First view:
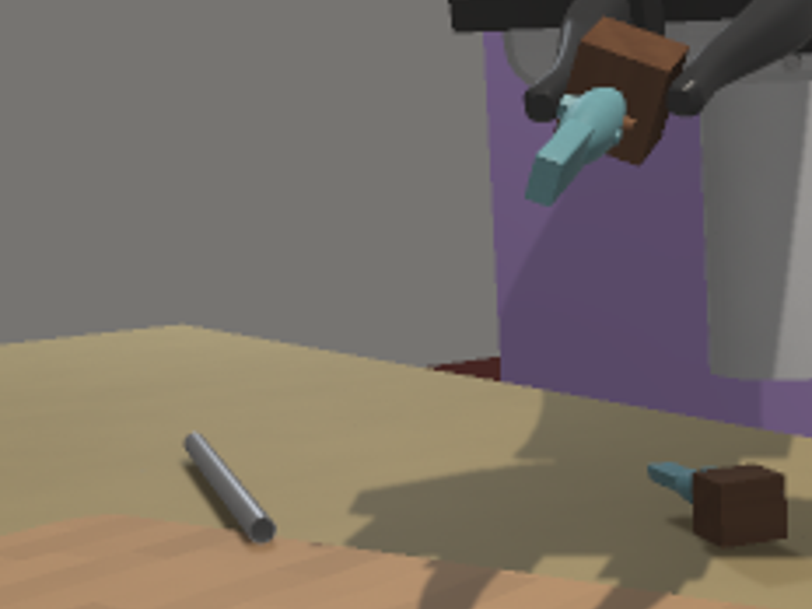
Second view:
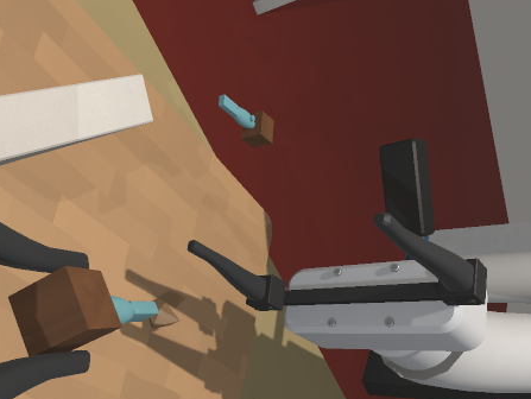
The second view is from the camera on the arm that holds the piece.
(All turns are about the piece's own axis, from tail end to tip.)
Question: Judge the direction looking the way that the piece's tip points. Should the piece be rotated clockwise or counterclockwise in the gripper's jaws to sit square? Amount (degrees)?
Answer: 23 degrees clockwise
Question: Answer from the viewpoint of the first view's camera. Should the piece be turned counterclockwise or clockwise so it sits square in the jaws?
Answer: Counterclockwise
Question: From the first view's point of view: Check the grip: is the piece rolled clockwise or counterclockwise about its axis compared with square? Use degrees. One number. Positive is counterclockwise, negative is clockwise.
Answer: -23
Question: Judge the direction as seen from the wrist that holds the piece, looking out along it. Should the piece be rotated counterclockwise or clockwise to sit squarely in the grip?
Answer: Clockwise
